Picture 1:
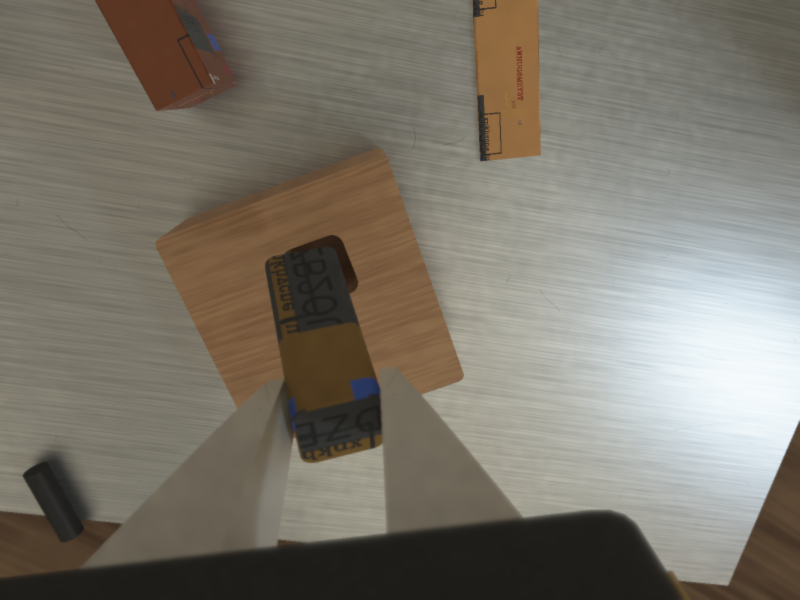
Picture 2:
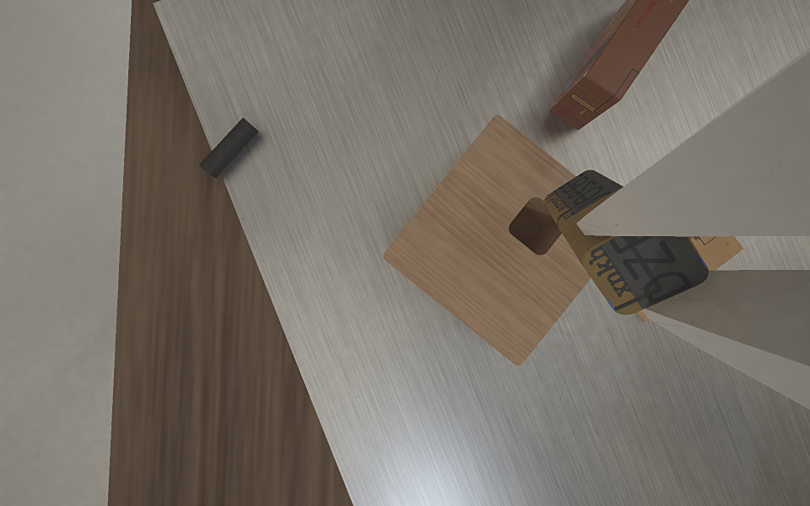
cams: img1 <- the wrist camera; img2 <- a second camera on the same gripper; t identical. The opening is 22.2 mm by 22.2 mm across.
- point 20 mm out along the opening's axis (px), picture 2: x=557, y=222
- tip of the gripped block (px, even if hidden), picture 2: x=580, y=204
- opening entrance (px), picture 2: x=538, y=226
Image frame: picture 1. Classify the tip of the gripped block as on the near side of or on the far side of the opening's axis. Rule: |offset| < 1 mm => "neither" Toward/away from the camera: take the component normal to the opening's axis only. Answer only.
near side
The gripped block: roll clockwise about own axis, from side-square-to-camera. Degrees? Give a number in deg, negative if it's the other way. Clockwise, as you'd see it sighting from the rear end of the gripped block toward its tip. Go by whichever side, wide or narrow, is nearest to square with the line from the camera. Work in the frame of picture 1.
3
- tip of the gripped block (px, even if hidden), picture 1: x=304, y=278
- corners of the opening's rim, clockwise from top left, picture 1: x=278, y=253, x=338, y=231, x=361, y=289, x=303, y=309
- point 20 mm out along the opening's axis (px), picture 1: x=316, y=288
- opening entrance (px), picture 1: x=320, y=271
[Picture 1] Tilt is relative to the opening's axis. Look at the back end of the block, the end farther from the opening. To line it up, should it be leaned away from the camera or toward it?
Toward it
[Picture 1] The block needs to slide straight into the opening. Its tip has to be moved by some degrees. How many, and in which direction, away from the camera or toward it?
19 degrees, away from the camera.
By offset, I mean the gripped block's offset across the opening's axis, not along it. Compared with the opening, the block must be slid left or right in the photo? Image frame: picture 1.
Right
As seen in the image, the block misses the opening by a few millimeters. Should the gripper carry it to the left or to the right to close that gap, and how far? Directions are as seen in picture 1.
To the right, 5 mm
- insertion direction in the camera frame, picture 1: [-0.06, -0.32, 0.95]
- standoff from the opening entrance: 3.0 cm
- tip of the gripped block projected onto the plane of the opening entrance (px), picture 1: x=312, y=253
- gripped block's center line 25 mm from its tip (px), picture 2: x=600, y=224
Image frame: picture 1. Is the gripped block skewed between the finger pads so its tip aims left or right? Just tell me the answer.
left
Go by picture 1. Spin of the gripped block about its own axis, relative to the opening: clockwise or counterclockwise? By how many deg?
clockwise, 14°
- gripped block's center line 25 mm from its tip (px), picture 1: x=318, y=335
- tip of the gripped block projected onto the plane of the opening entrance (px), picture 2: x=546, y=213
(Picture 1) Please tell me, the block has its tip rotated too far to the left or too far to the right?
Too far to the left.
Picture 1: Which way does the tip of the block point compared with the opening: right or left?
Left
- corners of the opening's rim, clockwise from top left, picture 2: x=534, y=193, x=570, y=222, x=541, y=258, x=505, y=229
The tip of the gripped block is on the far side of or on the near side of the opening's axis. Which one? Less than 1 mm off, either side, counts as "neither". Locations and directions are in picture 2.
far side
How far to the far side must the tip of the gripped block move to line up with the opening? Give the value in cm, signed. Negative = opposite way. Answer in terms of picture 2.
-0.6
